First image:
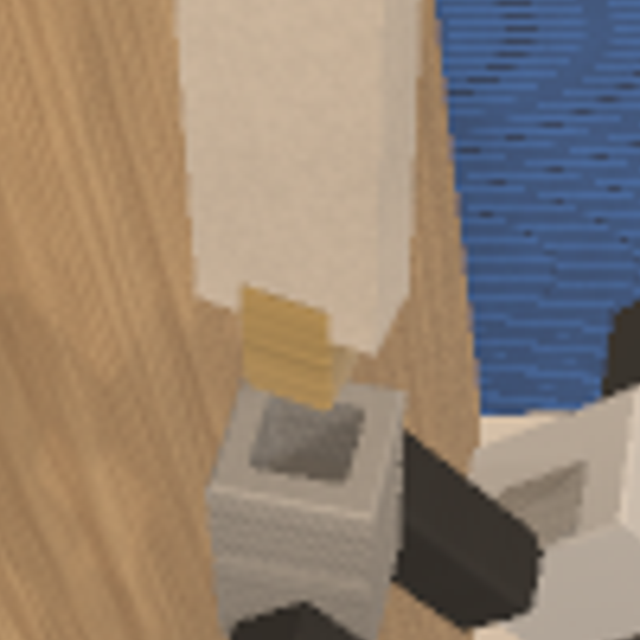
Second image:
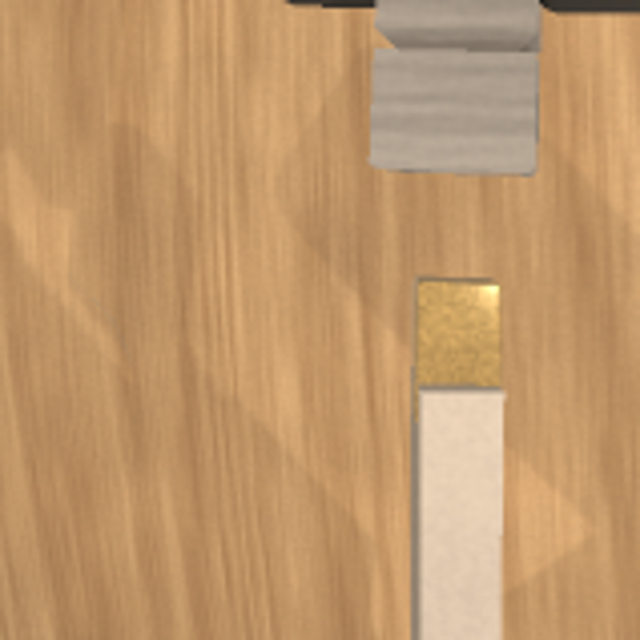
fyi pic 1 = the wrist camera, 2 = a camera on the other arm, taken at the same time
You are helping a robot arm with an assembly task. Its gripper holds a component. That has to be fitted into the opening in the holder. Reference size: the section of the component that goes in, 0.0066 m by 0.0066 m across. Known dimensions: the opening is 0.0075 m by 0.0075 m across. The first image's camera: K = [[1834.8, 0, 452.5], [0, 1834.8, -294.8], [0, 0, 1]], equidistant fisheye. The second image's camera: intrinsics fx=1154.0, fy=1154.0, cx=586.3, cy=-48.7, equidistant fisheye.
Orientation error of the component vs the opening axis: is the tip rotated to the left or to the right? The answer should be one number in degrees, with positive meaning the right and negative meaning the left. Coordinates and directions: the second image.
0
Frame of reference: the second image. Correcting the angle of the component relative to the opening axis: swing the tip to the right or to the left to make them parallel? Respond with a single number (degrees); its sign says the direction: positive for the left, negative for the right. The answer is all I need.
0
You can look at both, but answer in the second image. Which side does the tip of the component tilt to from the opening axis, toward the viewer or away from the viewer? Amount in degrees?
0°
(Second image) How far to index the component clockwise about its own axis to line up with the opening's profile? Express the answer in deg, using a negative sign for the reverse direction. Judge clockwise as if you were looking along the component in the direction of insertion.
-10
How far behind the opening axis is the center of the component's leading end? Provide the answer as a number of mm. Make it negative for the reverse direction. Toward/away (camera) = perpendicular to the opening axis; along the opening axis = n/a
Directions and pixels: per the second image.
0.1
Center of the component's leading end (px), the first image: (304, 367)
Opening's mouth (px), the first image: (307, 437)
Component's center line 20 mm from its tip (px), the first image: (300, 172)
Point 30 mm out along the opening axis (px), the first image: (301, 156)
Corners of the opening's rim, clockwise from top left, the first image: (270, 390), (367, 407), (346, 485), (246, 466)
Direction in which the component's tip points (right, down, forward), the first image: [-0.04, 0.86, 0.51]
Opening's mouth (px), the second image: (458, 172)
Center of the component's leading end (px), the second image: (456, 279)
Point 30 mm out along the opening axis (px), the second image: (452, 536)
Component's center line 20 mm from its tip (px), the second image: (453, 520)
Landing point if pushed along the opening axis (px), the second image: (459, 172)
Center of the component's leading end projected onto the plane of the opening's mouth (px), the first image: (306, 437)
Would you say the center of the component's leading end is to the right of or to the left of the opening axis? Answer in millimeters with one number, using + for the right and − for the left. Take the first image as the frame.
-0.1
